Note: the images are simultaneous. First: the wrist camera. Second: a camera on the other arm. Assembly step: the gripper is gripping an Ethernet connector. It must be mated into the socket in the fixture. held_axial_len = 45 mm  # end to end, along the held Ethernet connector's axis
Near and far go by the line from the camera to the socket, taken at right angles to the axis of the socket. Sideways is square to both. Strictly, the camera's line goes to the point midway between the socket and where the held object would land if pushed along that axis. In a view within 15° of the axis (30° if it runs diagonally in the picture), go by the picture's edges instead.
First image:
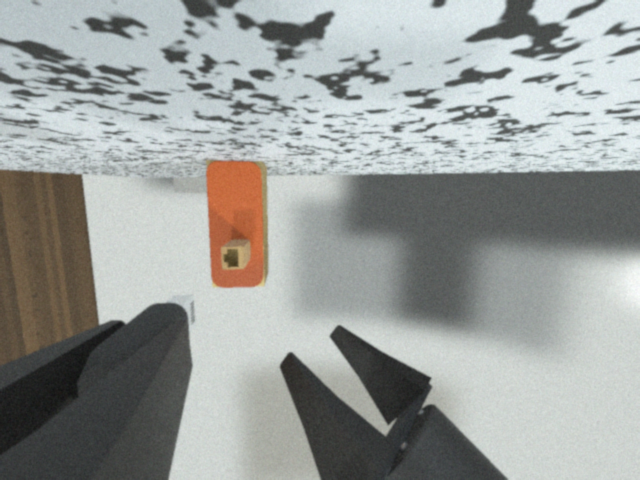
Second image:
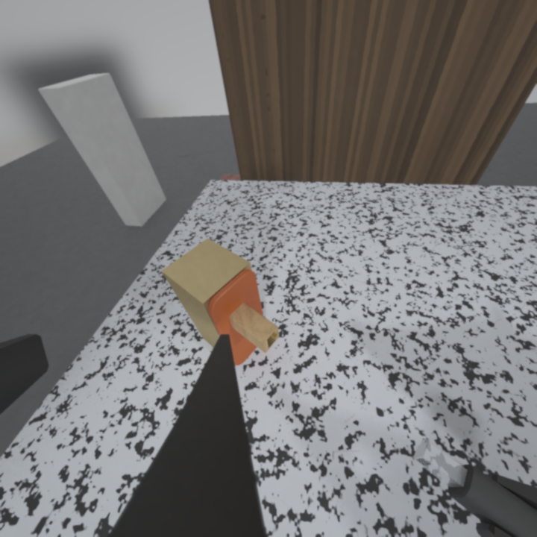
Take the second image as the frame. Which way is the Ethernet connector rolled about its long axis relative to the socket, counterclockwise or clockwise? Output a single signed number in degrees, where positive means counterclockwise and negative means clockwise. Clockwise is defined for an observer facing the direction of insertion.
0
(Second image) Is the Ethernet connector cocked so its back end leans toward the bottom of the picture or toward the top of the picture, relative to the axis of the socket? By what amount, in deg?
0°
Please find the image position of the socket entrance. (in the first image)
(232, 258)
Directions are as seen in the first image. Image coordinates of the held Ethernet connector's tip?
(185, 310)
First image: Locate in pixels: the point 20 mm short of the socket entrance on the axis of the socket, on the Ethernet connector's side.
(226, 265)
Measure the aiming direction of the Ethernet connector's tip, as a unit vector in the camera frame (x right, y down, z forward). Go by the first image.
[-0.10, -0.15, 0.98]
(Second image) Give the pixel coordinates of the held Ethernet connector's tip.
(420, 450)
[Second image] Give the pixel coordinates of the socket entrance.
(271, 340)
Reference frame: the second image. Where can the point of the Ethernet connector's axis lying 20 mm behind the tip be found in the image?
(473, 489)
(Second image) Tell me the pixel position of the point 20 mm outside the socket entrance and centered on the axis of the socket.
(298, 359)
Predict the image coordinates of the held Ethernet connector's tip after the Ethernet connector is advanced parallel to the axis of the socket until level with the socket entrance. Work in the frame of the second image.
(271, 340)
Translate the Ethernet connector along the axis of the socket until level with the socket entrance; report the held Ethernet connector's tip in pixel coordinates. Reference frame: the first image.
(233, 257)
